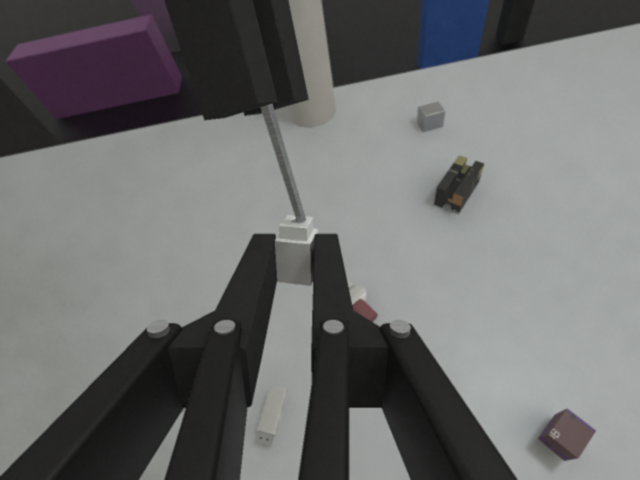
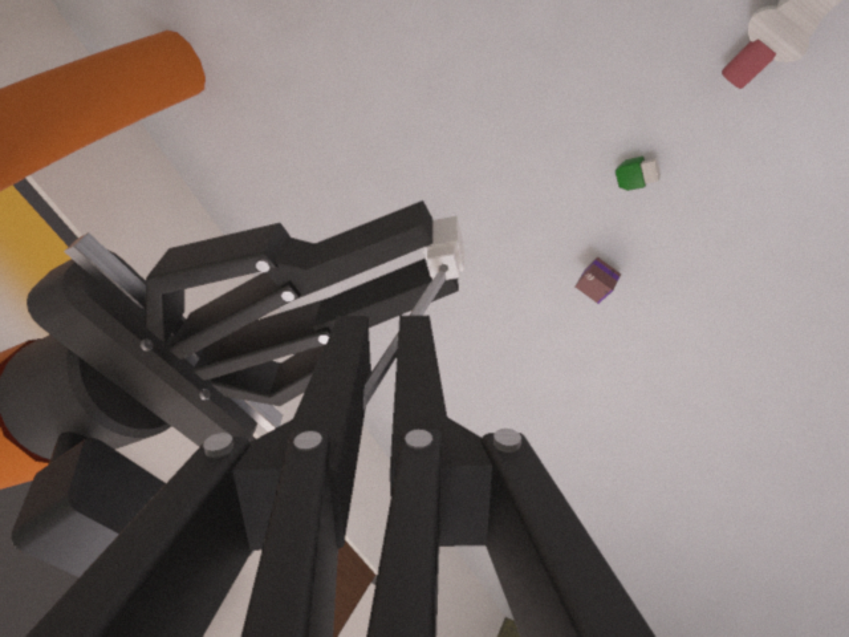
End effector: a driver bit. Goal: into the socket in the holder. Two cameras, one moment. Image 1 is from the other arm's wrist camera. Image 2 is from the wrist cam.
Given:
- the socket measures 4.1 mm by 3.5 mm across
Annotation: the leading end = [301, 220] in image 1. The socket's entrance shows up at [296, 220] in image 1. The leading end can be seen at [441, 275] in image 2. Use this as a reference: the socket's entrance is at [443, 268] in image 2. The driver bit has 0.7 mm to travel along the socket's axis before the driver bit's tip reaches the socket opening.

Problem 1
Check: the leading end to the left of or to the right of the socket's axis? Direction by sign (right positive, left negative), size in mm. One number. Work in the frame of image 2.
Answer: -0.5
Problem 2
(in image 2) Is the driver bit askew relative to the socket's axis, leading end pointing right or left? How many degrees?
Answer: Right, 17 degrees
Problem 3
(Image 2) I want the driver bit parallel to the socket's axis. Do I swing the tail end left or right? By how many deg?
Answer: Right, 17 degrees
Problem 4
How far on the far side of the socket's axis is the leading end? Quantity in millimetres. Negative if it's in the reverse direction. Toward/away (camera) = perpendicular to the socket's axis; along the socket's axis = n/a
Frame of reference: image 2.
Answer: 2.5
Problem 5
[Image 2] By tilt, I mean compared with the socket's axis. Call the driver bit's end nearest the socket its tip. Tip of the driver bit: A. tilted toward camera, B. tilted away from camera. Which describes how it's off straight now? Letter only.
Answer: B
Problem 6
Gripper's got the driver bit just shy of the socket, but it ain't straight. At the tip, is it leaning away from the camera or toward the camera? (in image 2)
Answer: Away
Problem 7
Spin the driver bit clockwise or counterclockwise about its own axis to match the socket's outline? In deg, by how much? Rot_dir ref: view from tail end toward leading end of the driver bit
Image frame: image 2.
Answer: Can't tell exactly from this view: probably between 22 degrees clockwise and 7 degrees counterclockwise. A closer look or another angle would help.
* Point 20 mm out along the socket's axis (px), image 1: [294, 167]
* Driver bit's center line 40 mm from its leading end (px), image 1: [269, 114]
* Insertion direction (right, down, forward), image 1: [0.01, 0.89, 0.46]
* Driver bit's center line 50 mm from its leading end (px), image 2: [384, 364]
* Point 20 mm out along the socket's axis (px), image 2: [442, 304]
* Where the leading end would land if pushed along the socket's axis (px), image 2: [441, 274]
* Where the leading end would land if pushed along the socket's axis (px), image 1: [301, 222]
